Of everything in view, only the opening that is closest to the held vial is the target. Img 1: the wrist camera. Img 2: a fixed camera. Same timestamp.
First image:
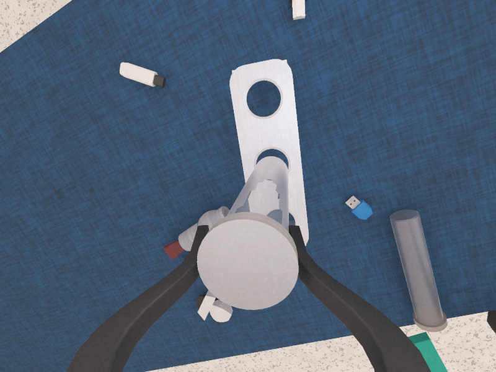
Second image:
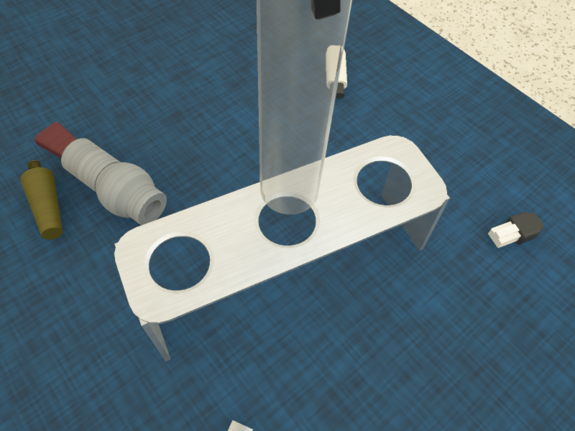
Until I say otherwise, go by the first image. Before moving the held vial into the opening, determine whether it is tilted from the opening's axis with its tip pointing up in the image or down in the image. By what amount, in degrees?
Down, 1°
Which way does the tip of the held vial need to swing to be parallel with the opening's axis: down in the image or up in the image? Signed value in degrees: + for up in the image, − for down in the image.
1
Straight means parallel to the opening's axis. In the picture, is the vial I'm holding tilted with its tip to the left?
Yes
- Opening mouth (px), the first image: (272, 165)
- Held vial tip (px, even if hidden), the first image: (271, 172)
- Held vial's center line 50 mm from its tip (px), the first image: (266, 189)
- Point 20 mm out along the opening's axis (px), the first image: (269, 170)
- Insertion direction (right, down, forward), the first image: [0.18, -0.28, 0.94]
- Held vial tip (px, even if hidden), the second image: (289, 190)
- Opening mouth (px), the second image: (287, 219)
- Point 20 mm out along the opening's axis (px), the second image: (287, 198)
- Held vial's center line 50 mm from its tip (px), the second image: (294, 120)
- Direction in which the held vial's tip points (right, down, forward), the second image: [-0.04, 0.49, 0.87]
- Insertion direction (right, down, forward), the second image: [-0.02, 0.53, 0.85]
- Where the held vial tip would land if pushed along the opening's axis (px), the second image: (288, 222)
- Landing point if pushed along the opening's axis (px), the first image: (274, 165)
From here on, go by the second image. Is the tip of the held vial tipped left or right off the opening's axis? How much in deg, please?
Left, 1°
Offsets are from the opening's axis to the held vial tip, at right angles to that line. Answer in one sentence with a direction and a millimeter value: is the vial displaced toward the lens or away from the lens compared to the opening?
It is displaced 2 mm toward the lens.
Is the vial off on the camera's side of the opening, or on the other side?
the camera's side
